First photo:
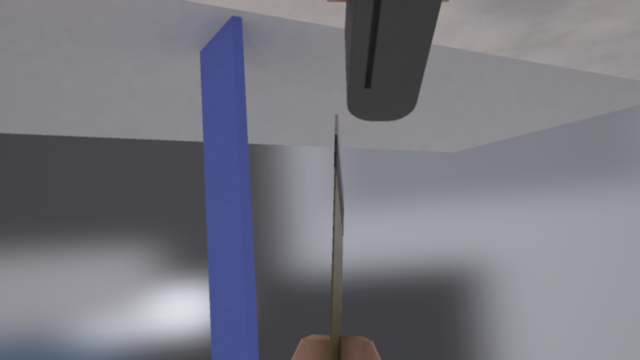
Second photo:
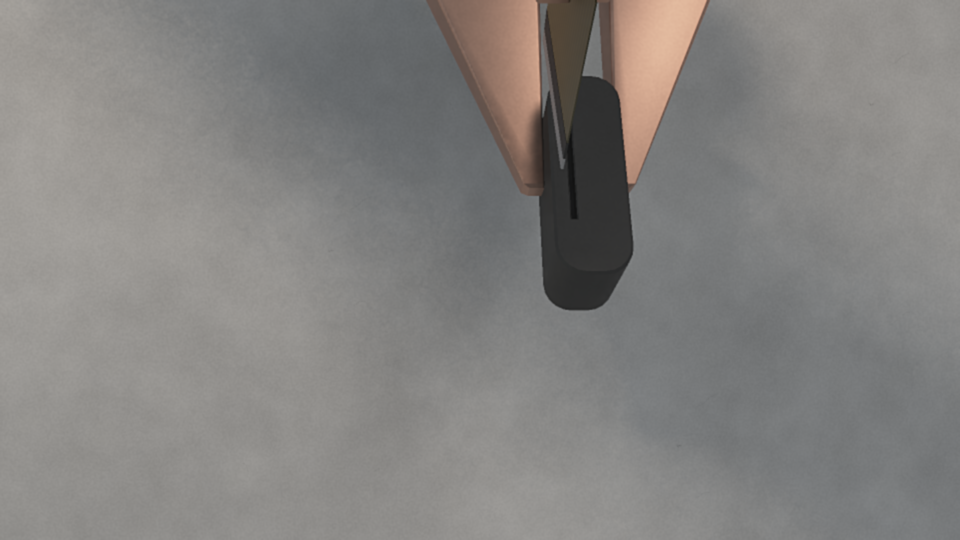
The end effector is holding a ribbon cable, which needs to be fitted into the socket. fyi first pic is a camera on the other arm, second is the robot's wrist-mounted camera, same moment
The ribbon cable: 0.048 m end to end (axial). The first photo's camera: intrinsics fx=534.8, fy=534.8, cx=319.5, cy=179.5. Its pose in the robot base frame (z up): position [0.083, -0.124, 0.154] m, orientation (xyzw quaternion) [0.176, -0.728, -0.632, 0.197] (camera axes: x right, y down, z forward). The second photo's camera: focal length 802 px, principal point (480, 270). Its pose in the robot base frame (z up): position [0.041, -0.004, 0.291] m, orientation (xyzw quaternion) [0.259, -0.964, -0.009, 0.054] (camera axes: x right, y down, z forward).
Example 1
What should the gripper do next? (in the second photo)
Tilt the ribbon cable's back end 2° farther from the camera, pivoting on its leading end. Roll it 4° clockwise, as seen from its back end. Move the ribbon cable 6.4 mm right and 4.3 mm farther from the camera. Then slide it straight in.
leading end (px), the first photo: (340, 158)
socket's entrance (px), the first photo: (372, 44)
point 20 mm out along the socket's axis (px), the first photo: (377, 121)
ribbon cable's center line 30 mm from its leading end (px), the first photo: (337, 315)
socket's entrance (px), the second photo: (570, 159)
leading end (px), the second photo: (552, 103)
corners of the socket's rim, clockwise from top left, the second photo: (564, 103), (569, 103), (577, 218), (571, 218)
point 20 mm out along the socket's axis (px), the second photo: (584, 110)
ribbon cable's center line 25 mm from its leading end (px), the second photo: (565, 21)
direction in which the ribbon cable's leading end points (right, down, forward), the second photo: [0.00, 0.33, 0.94]
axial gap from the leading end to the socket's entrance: 26.8 mm
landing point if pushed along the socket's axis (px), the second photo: (538, 169)
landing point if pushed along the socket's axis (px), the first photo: (337, 53)
